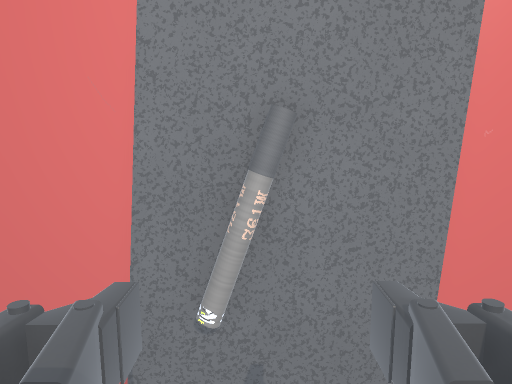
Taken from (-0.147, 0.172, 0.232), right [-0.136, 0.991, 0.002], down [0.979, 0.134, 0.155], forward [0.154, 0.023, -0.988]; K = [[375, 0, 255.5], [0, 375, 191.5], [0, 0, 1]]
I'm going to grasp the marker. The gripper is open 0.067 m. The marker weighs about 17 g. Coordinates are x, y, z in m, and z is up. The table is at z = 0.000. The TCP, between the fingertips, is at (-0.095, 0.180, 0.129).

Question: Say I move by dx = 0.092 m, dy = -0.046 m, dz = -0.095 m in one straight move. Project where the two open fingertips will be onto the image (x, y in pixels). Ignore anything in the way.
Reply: (96, 374) and (212, 373)

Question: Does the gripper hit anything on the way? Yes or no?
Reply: No
